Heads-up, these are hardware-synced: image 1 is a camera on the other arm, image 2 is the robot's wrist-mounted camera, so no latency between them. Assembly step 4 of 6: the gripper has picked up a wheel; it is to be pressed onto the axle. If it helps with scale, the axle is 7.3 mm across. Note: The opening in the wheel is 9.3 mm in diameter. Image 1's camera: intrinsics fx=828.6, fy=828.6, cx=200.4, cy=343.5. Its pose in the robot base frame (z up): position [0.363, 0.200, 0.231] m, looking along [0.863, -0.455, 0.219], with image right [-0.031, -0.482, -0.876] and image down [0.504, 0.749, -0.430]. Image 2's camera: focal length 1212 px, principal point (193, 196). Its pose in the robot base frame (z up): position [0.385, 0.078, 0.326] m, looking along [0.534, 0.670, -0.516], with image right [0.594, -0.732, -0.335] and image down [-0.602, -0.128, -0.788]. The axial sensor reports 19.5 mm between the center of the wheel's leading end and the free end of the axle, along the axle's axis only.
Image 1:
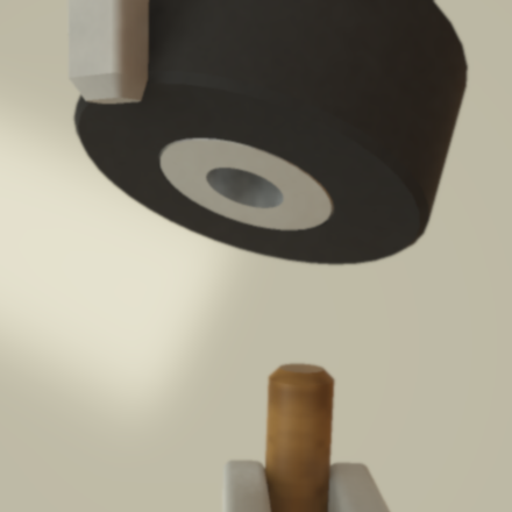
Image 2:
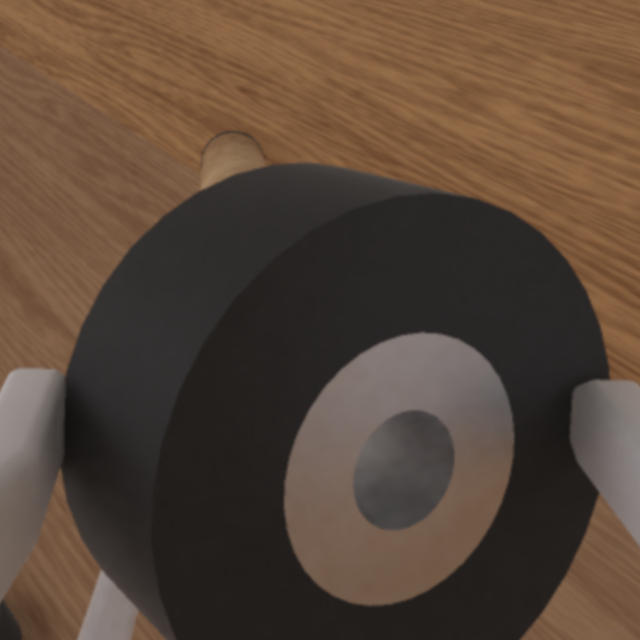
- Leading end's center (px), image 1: (244, 188)
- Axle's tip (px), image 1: (301, 368)
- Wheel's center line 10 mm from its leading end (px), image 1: (269, 112)
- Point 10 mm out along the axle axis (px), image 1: (305, 277)
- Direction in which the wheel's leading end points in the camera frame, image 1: [-0.31, 0.93, -0.22]
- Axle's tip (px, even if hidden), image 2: (258, 418)
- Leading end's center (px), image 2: (279, 398)
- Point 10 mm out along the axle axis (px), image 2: (261, 456)
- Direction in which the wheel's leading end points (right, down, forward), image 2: [-0.46, -0.15, 0.88]
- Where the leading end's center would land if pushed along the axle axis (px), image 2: (269, 332)
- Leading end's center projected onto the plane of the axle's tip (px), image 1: (239, 355)

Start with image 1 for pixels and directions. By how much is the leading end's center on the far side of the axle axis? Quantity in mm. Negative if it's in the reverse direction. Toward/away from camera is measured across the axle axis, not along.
6.1

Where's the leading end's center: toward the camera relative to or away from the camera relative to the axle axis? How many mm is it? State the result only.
6.1 mm away

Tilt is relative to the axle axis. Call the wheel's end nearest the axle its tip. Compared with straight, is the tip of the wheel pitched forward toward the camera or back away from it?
The tip is pitched forward toward the camera.

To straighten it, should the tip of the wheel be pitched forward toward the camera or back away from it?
The tip should be pitched back away from the camera.

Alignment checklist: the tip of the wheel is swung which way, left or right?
left

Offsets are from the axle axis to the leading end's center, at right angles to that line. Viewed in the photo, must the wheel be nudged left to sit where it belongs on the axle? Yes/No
No

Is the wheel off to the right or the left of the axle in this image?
The left

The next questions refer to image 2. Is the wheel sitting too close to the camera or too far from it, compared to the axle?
Too close

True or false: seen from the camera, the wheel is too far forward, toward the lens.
True
